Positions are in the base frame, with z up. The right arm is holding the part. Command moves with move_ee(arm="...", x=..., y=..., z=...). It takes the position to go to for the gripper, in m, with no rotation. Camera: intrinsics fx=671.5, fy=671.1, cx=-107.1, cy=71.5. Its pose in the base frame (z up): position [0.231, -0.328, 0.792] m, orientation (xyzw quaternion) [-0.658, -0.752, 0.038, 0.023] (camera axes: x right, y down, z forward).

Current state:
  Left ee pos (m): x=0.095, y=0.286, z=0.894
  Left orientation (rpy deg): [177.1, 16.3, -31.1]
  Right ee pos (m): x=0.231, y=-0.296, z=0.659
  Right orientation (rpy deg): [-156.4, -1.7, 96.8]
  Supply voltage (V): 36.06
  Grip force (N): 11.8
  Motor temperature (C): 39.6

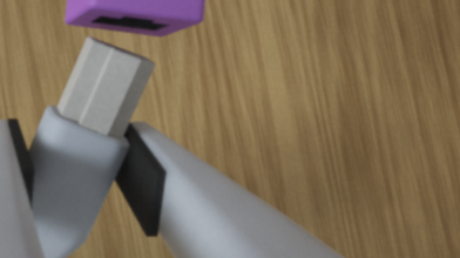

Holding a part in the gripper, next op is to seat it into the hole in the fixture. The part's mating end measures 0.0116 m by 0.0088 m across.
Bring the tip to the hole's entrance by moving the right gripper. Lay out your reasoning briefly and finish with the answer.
Now at x=0.231, y=-0.296, z=0.659
Move by x=-0.004, y=0.000, z=0.003
x: 0.231 - 0.004 = 0.227
y: -0.296 + 0.000 = -0.296
z: 0.659 + 0.003 = 0.662
=> move_ee(arm="right", x=0.227, y=-0.296, z=0.662)
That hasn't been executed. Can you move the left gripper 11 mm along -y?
move_ee(arm="left", x=0.095, y=0.275, z=0.894)
